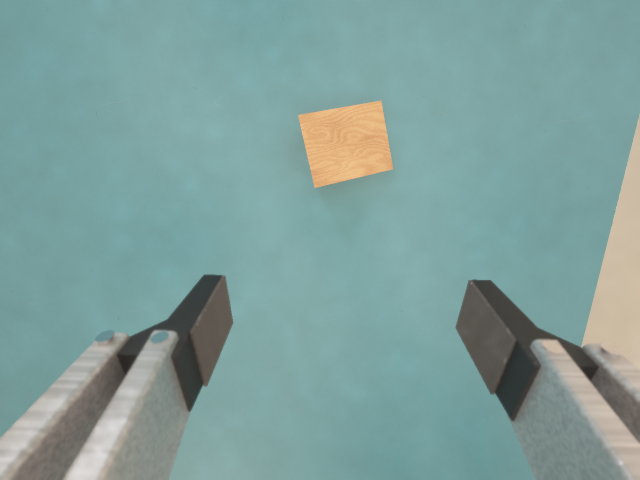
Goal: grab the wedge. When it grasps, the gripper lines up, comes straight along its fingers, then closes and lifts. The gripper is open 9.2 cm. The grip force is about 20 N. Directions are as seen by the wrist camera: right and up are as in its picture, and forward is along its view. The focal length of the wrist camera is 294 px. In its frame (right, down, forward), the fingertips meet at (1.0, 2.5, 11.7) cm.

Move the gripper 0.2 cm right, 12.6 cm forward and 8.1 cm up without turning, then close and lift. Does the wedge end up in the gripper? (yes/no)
no
